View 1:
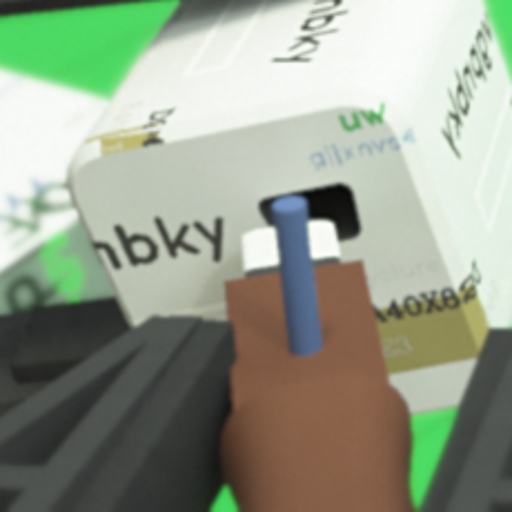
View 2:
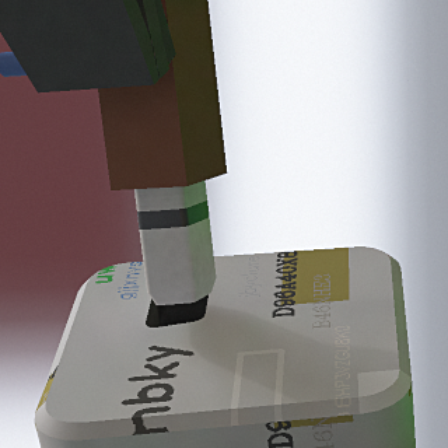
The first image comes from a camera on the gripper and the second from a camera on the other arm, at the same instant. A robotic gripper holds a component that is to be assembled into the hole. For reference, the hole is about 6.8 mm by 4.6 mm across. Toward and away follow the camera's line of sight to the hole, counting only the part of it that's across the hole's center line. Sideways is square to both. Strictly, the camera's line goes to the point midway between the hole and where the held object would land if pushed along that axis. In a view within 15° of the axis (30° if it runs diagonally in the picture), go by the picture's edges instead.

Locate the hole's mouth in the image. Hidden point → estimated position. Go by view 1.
(312, 217)

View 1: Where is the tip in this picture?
(289, 245)

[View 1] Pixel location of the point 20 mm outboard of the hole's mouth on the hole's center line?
(229, 403)

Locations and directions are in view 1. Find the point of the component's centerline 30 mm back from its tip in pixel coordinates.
(326, 494)

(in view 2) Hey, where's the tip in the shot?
(185, 297)

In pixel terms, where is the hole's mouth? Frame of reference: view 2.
(178, 303)

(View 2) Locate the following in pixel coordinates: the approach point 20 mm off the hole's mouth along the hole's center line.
(140, 73)

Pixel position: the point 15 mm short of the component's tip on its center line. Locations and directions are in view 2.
(163, 110)

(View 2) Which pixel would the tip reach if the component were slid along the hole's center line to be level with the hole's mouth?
(187, 313)

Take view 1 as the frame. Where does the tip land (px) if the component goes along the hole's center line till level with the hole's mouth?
(294, 233)

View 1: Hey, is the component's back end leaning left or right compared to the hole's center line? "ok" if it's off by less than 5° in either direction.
Right

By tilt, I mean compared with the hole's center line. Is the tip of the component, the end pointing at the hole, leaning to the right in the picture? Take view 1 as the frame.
No

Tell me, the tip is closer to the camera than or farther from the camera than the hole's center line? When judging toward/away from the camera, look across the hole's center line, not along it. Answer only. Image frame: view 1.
Farther

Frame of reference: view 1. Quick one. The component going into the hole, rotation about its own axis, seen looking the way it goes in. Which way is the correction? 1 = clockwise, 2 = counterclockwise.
2

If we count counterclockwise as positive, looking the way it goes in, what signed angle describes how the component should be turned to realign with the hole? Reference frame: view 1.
14°

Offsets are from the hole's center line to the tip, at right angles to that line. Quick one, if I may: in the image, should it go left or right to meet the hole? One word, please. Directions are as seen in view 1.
right

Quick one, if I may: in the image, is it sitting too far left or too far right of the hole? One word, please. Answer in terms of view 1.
left

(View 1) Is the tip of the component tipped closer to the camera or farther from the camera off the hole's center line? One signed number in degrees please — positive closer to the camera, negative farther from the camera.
-14

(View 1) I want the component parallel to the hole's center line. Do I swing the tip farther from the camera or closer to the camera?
Closer
